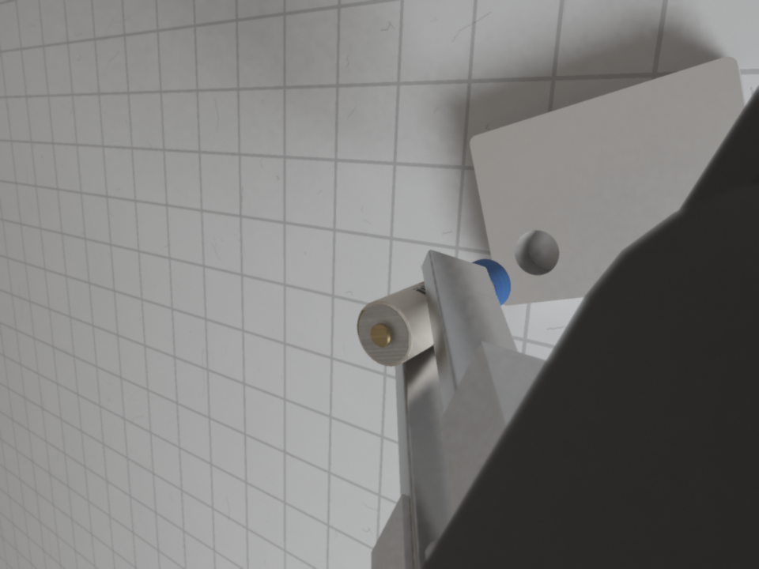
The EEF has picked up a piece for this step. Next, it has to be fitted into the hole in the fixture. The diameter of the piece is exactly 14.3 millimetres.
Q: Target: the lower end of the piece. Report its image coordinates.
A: [487, 283]
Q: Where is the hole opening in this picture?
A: [536, 252]
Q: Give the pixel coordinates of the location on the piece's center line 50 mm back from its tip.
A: [382, 334]
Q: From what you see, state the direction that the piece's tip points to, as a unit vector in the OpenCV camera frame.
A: [0.59, -0.21, 0.78]
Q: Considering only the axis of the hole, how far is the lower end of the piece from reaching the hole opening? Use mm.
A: 36 mm
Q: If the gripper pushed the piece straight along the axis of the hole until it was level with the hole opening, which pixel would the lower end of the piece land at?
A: [531, 265]
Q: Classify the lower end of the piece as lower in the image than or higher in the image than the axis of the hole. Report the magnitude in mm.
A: Lower, 3 mm
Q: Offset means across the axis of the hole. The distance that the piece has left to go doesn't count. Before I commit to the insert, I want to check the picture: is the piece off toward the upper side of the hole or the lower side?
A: It's off toward the lower side in the picture.
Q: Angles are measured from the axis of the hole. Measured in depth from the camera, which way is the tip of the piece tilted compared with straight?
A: Toward the camera
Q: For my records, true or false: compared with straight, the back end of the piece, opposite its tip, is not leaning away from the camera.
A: False
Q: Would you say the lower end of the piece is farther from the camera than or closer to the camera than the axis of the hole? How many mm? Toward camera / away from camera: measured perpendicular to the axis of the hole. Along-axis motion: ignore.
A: Farther, 3 mm
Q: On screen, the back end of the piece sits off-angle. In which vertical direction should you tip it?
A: Up
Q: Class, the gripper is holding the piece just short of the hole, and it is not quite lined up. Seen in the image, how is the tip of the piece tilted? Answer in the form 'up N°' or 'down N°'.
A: up 2°
